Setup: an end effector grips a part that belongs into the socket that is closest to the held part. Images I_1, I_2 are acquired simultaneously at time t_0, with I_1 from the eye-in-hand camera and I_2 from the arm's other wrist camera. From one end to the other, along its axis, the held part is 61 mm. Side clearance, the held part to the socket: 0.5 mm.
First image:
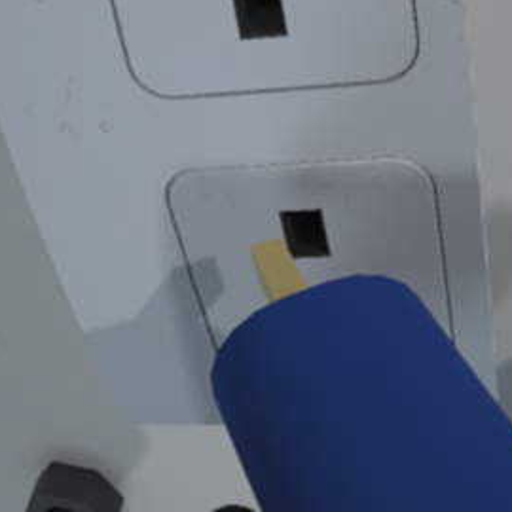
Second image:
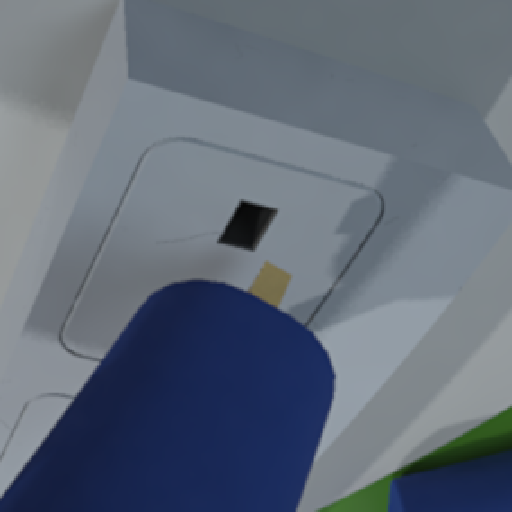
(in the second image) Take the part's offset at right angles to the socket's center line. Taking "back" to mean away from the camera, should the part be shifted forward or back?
forward

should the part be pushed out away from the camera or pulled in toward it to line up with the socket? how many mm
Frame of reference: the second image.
pulled in toward the camera, 4.1 mm

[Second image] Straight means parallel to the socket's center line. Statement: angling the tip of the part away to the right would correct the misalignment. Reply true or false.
false

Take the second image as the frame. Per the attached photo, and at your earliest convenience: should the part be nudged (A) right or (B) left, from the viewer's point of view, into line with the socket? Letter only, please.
B

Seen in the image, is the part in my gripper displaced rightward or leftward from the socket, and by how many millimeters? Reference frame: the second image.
Rightward, 1.5 mm

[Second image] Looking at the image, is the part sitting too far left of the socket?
No

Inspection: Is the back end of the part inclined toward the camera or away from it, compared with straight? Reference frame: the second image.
The back end is inclined 16° toward the camera.

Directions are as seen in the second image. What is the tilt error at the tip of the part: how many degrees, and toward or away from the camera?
16° away from the camera
